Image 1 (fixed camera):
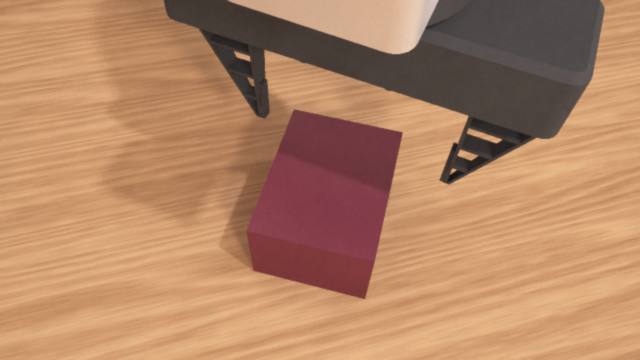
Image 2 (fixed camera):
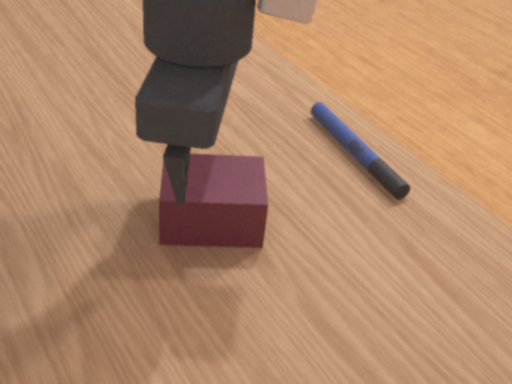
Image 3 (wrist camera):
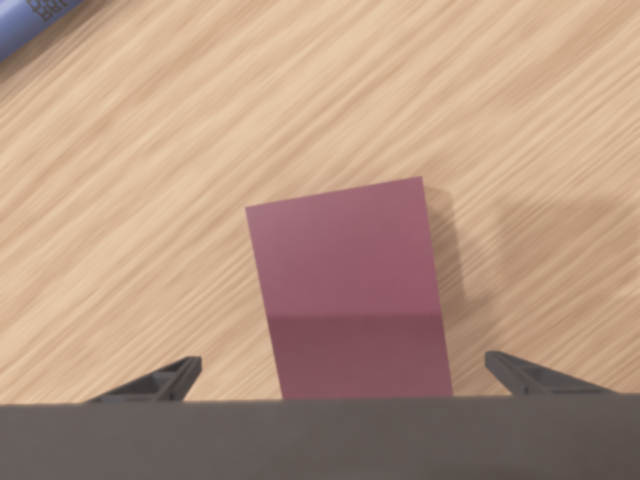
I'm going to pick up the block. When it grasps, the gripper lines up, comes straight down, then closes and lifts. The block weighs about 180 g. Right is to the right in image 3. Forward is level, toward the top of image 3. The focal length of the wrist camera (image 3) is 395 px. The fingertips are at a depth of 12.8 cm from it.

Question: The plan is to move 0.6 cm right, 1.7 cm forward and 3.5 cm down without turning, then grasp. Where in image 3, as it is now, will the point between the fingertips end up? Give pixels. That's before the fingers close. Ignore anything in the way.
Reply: [353, 285]

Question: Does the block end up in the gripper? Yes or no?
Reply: Yes

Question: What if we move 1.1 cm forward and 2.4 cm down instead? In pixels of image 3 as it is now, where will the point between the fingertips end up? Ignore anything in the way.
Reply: [339, 307]

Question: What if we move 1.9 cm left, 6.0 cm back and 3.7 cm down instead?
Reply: [293, 456]

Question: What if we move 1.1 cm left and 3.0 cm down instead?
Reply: [310, 328]
